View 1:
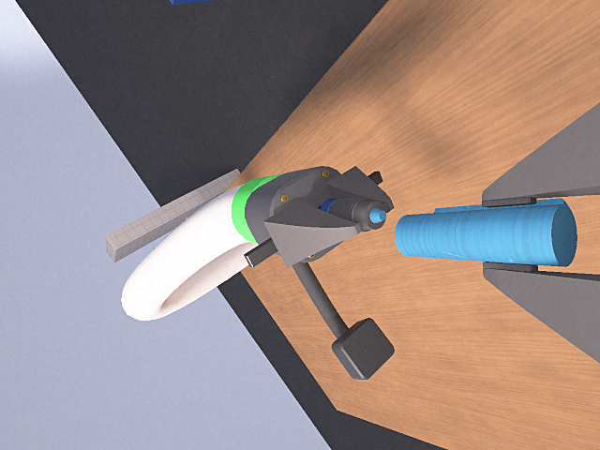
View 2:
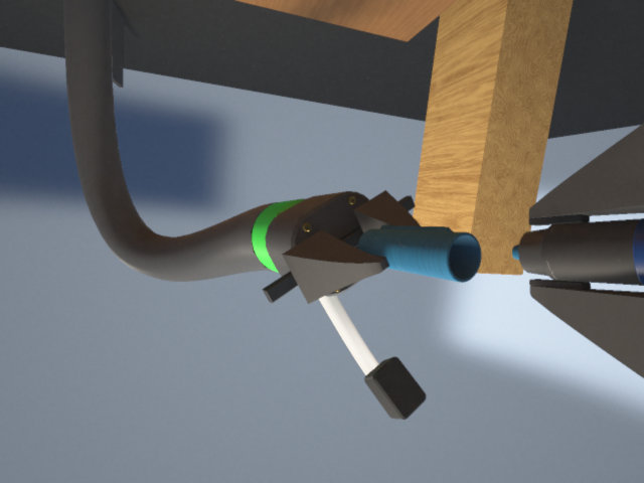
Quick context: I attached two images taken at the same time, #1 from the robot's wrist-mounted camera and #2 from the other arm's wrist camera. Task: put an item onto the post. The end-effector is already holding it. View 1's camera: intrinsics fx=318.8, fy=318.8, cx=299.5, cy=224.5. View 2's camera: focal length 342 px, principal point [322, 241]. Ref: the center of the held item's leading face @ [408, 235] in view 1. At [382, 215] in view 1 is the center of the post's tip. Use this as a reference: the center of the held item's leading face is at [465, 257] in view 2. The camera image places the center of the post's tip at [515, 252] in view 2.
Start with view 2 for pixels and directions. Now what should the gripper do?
Swing the item's back end 5° down in the image and 3° towards the camera, pivoting on its leading end. Shift the item 2.0 mm up in the image and 8.7 mm away from the camera. Then push it straight on.
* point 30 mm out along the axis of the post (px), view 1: [435, 218]
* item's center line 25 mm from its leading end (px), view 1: [460, 235]
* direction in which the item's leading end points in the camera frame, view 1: [-0.53, 0.03, 0.85]
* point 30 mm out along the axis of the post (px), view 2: [445, 252]
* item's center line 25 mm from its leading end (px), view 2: [417, 252]
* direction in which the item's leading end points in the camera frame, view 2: [0.46, 0.05, -0.89]
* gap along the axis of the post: 14.1 mm
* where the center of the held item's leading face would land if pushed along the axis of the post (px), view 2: [501, 257]
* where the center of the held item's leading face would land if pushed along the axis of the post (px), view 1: [386, 233]
